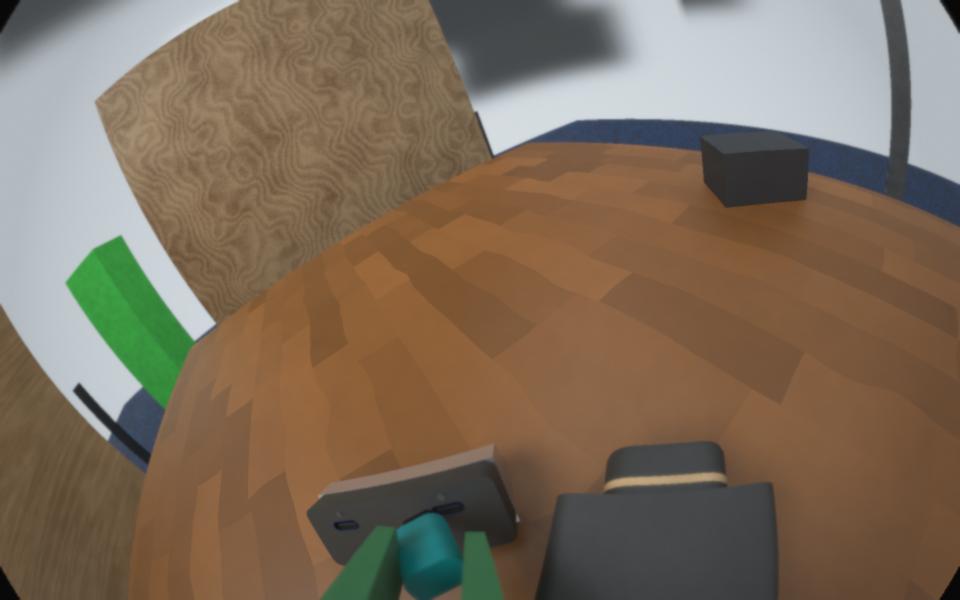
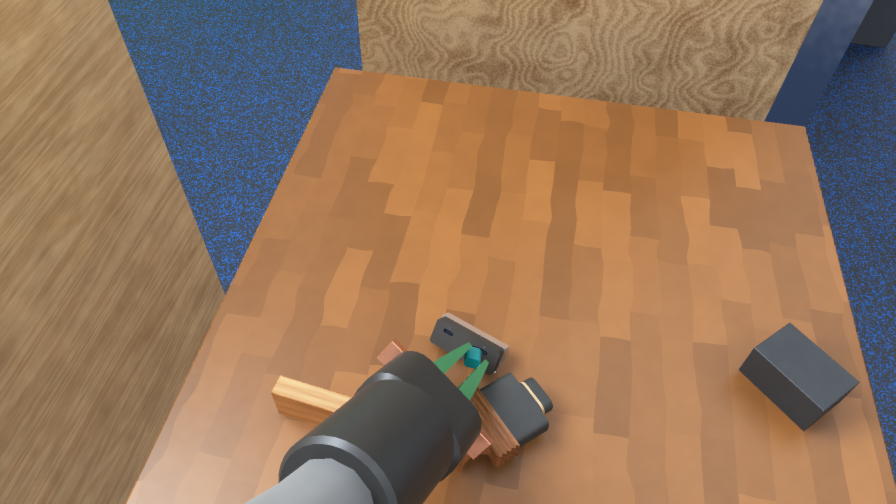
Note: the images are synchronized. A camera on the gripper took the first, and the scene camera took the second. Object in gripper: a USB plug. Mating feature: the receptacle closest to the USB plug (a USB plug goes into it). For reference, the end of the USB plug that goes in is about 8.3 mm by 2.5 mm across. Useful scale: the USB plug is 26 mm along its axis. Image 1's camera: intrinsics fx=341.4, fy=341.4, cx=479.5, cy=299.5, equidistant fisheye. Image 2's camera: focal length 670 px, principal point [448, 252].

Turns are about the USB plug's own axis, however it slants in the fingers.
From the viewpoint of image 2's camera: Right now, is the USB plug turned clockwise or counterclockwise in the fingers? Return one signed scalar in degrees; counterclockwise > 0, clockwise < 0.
28
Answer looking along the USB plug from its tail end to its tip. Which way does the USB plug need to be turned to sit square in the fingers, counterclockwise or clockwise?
clockwise
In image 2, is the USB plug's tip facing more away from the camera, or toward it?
away
